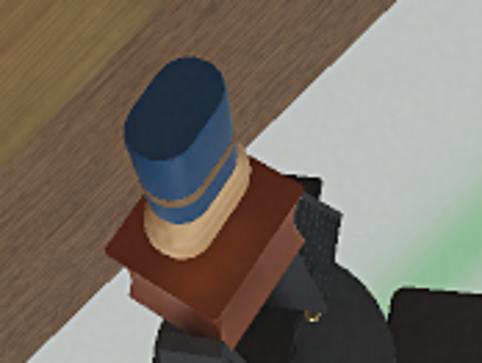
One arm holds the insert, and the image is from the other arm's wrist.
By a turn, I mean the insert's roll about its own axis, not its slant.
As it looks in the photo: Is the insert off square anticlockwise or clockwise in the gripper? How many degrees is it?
23° clockwise
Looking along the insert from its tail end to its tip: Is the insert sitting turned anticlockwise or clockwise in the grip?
Anticlockwise
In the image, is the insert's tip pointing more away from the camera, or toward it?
Toward
